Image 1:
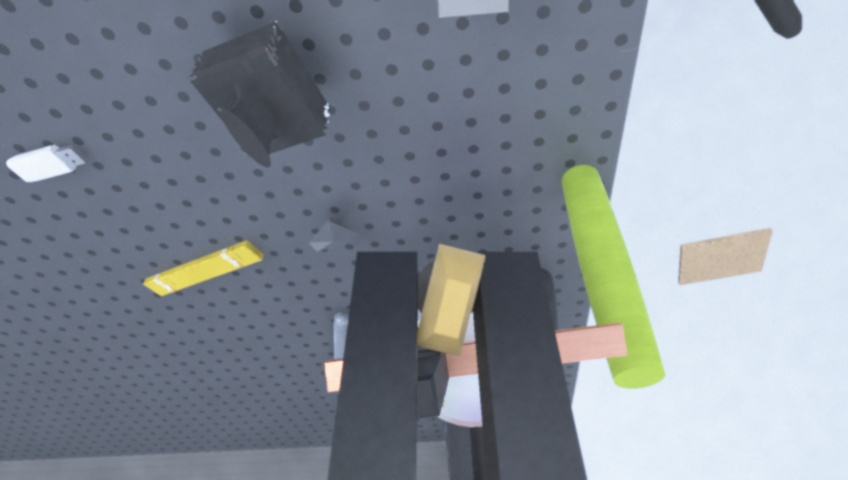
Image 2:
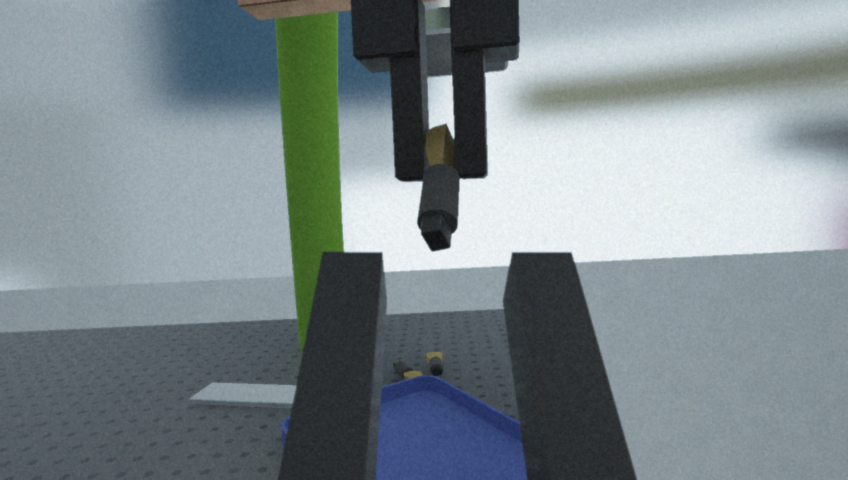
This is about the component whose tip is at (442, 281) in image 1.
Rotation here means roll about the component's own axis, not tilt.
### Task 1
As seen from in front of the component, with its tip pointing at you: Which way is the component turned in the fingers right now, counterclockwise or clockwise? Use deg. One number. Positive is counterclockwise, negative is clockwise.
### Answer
14.2
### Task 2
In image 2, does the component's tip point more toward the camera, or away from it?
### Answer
toward
